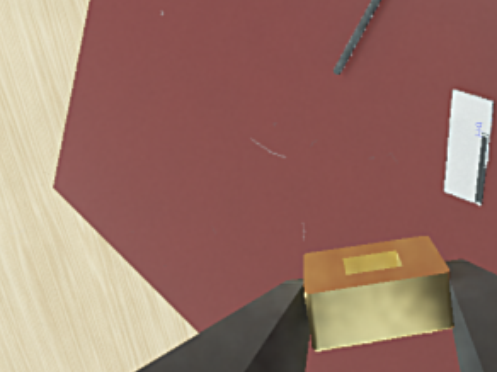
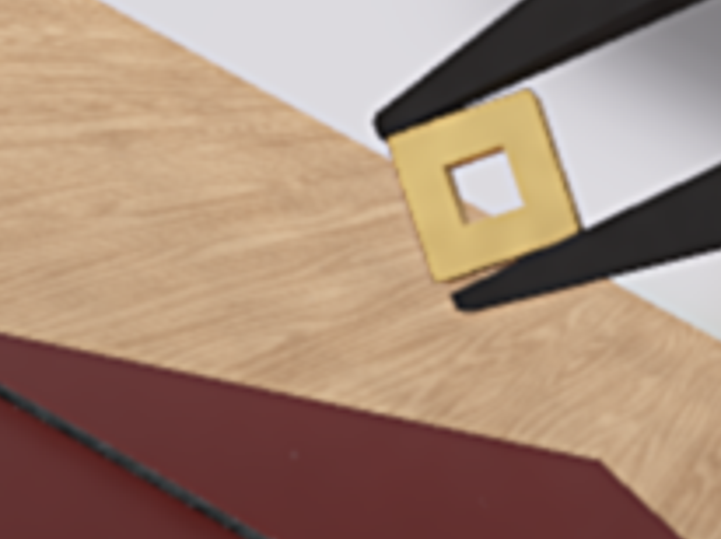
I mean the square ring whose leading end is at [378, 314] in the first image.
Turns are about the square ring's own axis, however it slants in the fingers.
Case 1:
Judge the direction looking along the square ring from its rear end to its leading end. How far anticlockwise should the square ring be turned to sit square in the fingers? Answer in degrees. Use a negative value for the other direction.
-6
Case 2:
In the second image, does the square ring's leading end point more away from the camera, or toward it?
Toward
